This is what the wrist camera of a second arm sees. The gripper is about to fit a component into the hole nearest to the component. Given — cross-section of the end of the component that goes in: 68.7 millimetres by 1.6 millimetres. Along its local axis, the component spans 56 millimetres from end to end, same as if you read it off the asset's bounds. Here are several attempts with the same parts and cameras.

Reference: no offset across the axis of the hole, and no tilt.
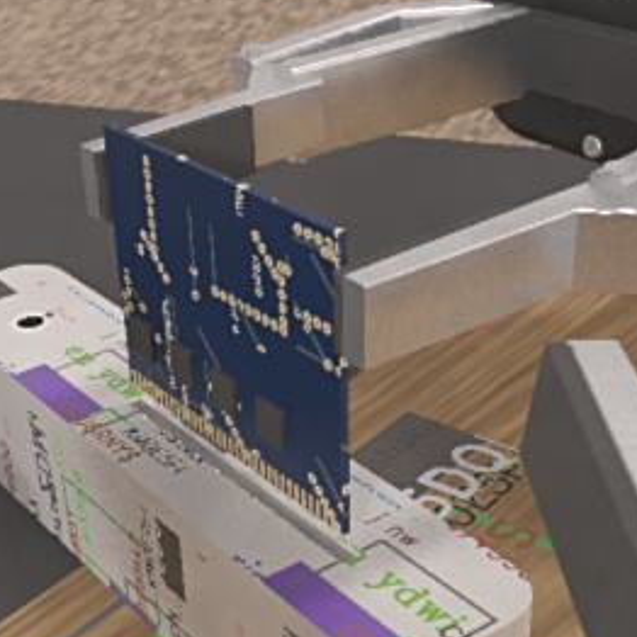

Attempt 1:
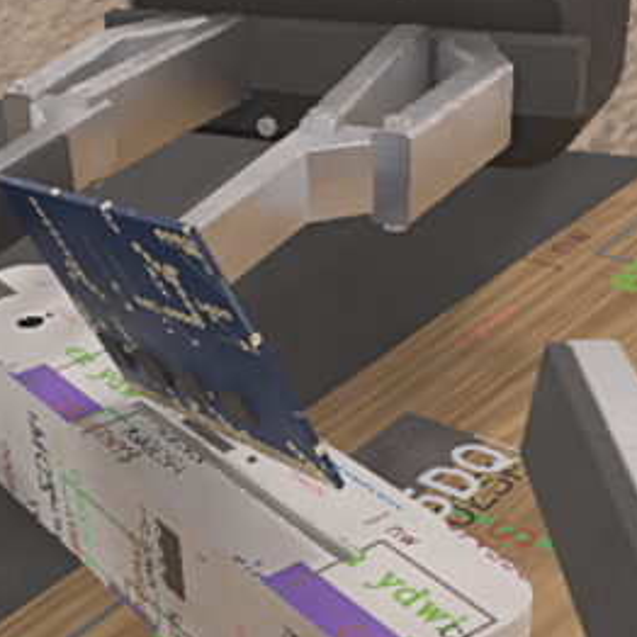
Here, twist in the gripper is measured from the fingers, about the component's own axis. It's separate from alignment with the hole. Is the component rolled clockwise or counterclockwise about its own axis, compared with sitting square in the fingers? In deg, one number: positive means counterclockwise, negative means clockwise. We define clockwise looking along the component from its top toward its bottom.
-22.1
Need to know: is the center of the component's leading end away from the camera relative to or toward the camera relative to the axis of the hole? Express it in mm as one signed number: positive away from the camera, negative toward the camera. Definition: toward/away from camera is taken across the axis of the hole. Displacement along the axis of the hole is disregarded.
0.6
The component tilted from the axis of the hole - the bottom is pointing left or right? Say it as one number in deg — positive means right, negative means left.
23.0
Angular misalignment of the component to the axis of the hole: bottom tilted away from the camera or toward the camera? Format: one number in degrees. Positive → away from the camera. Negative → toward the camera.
5.2
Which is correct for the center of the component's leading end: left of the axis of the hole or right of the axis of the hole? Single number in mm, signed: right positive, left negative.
-0.2
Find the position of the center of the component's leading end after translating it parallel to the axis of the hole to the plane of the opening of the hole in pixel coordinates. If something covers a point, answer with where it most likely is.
[229, 468]

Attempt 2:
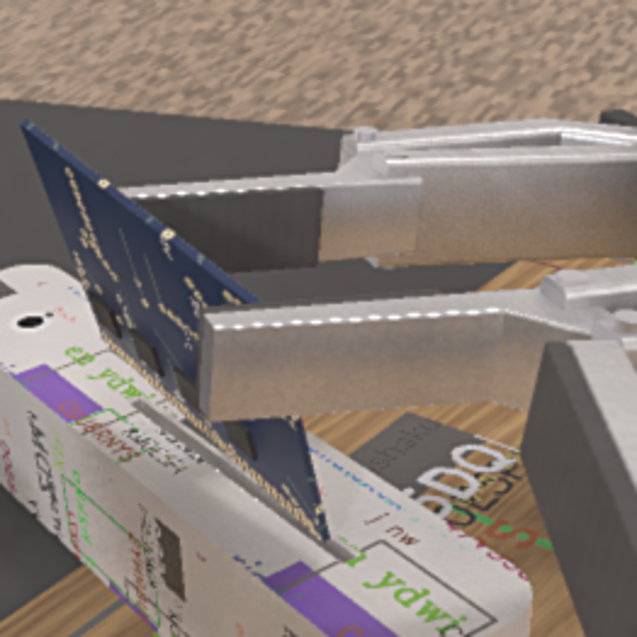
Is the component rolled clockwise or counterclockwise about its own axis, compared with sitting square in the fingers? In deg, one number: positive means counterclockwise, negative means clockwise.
15.6
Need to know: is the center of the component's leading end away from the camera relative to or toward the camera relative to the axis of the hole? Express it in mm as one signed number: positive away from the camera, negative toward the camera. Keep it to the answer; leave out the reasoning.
-2.8
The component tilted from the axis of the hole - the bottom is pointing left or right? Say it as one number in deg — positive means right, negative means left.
8.7
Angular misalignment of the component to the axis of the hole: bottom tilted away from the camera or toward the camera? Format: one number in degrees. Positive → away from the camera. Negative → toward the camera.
17.9
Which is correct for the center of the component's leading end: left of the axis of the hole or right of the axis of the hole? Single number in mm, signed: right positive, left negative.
-3.9
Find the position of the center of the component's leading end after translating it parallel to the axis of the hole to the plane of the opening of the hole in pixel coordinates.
[211, 479]

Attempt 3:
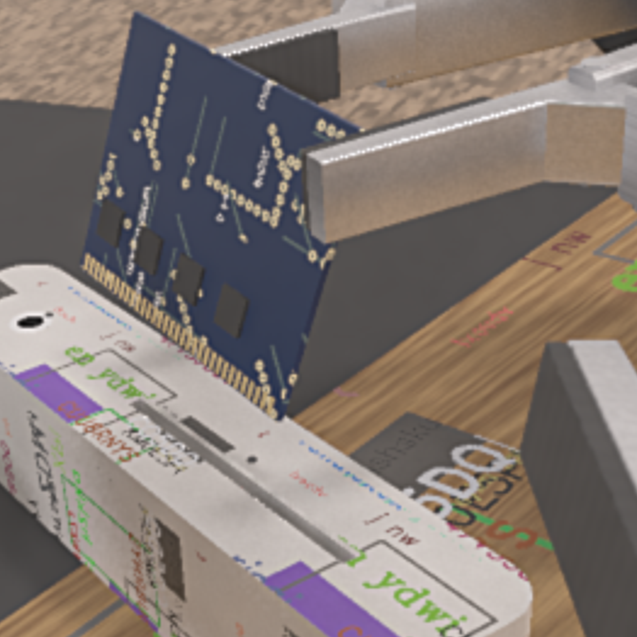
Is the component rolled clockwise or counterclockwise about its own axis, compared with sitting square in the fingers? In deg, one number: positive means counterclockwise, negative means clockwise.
12.3
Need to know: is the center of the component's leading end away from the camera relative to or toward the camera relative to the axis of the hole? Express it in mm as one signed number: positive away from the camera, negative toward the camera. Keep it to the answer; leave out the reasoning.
26.7
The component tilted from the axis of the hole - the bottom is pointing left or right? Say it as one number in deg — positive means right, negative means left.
-17.4
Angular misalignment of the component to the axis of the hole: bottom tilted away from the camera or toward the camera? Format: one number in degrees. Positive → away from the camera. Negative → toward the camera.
-3.3
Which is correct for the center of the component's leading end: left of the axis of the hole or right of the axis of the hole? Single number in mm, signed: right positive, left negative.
-9.3
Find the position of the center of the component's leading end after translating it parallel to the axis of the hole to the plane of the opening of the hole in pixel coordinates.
[178, 402]

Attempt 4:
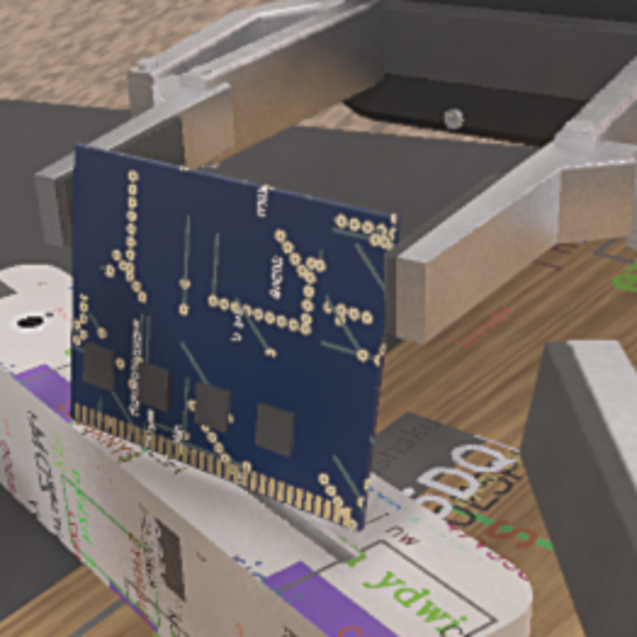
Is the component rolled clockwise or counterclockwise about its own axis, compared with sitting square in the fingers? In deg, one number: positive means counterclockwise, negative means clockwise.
0.1
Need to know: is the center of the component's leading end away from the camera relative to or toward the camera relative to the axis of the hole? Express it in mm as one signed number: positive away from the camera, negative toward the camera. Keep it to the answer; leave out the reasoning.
-3.0
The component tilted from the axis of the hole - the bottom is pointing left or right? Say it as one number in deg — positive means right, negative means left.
-7.2
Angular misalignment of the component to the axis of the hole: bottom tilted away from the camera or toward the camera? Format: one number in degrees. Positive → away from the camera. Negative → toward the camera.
-7.6
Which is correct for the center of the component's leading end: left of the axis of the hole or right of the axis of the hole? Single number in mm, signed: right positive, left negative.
-4.9
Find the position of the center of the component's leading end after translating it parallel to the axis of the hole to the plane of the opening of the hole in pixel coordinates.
[206, 480]

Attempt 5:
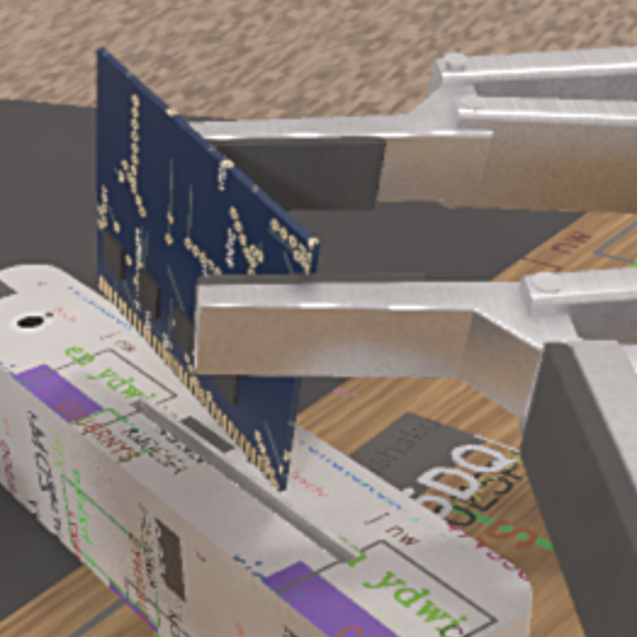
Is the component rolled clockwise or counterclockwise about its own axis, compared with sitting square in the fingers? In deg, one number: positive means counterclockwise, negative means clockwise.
27.7
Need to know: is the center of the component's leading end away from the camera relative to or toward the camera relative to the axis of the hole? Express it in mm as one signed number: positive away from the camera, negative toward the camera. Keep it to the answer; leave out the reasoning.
16.7
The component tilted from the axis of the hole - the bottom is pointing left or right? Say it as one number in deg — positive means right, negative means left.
-6.2
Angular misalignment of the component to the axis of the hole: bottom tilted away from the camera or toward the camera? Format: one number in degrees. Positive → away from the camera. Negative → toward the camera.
12.7
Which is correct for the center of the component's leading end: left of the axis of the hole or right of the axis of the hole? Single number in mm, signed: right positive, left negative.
-7.7
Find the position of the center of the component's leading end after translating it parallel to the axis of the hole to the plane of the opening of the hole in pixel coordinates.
[188, 426]
